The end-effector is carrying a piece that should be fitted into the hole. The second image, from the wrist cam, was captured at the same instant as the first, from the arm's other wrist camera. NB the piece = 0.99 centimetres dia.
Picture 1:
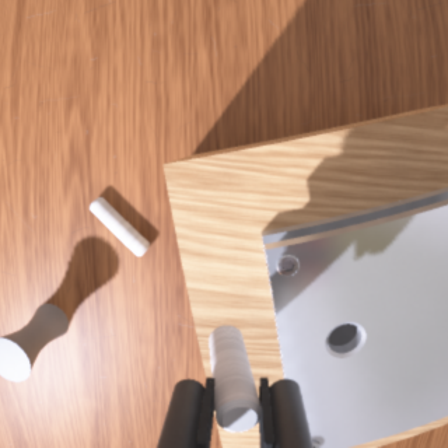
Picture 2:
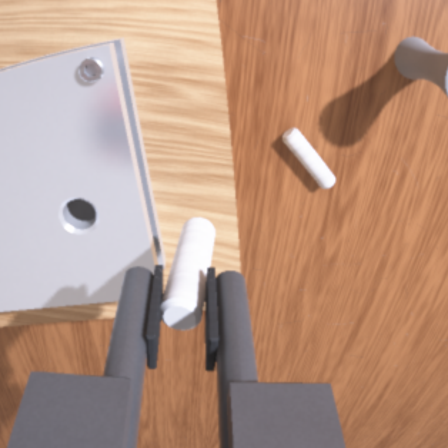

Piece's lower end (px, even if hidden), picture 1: [225, 337]
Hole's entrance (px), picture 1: [345, 340]
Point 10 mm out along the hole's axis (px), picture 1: [354, 356]
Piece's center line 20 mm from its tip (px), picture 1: [231, 373]
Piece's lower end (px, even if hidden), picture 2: [198, 229]
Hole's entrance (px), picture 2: [78, 216]
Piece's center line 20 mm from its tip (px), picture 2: [190, 268]
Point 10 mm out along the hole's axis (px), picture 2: [70, 233]
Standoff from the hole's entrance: 1 mm
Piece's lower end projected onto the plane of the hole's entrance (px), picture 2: [198, 228]
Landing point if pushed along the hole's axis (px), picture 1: [225, 336]

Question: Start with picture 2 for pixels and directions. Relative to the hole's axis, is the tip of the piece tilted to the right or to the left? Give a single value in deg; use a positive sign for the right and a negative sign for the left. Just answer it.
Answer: 6.4

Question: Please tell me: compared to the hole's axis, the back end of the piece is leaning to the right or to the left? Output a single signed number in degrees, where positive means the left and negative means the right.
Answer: 6.4

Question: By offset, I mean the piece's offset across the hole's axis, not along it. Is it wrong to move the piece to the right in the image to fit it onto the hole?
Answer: Yes

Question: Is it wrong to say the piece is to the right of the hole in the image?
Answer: No

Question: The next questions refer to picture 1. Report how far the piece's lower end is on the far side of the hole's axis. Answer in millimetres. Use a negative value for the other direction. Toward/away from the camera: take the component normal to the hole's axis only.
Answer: -12
